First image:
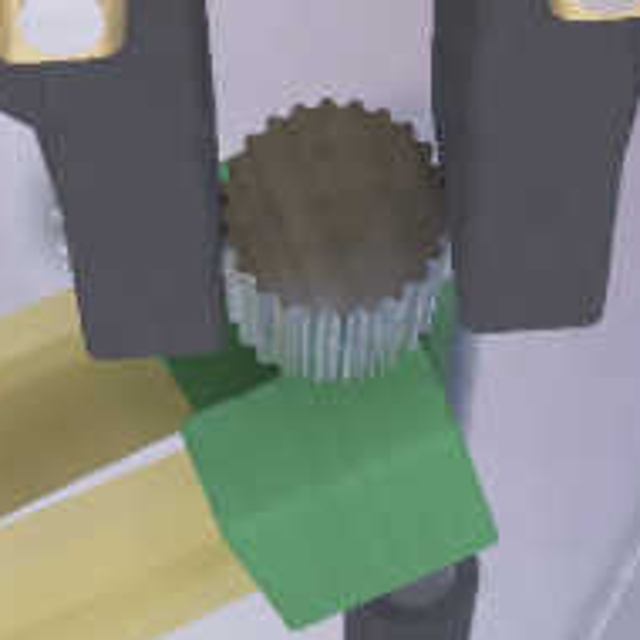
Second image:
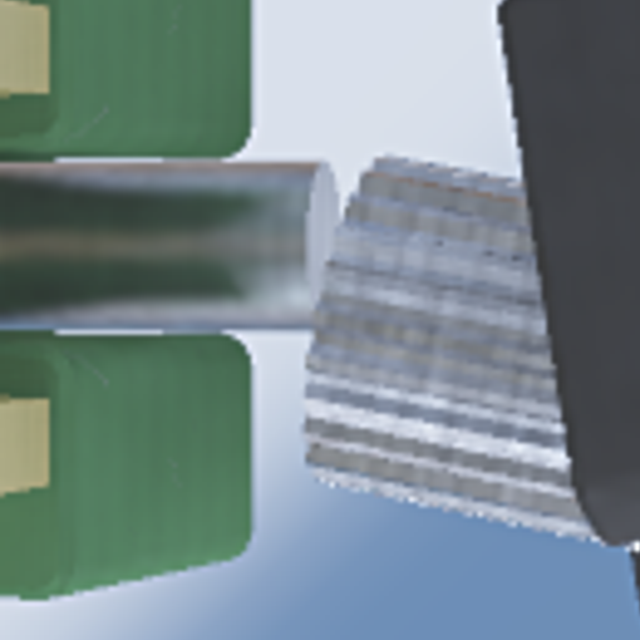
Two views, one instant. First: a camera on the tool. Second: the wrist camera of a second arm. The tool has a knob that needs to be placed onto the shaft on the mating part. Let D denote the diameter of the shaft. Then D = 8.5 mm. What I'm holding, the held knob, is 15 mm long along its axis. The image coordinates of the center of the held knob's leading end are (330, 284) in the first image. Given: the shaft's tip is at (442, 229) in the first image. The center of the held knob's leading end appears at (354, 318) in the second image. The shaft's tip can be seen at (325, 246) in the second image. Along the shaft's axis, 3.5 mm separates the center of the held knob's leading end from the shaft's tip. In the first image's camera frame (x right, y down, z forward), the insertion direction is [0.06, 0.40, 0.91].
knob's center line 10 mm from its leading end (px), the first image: (333, 234)
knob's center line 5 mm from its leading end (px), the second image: (459, 339)
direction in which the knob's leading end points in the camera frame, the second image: [-0.95, -0.19, 0.26]
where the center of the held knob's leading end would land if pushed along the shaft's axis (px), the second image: (280, 318)
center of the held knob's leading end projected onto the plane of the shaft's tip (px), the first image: (330, 309)
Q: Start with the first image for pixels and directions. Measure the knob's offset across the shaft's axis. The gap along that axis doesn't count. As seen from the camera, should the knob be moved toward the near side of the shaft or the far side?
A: far
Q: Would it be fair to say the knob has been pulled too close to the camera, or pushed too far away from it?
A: pulled
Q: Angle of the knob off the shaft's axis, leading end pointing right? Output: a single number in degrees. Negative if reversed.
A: -2
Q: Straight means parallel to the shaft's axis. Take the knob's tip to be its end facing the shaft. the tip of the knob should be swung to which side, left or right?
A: right
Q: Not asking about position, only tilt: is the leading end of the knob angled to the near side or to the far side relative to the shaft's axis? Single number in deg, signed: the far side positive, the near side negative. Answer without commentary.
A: 11
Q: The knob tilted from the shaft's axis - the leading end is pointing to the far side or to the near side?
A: far side
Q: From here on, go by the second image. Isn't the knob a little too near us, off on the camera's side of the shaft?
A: Yes
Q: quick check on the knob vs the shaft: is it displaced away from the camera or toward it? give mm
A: toward the camera, 10 mm
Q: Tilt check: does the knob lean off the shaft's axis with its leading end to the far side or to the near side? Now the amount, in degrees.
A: far side, 3°
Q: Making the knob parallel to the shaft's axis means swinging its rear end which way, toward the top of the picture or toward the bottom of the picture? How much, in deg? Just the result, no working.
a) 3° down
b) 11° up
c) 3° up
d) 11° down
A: b
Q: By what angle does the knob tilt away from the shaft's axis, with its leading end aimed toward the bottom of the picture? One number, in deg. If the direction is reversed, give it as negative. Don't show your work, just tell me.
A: -11
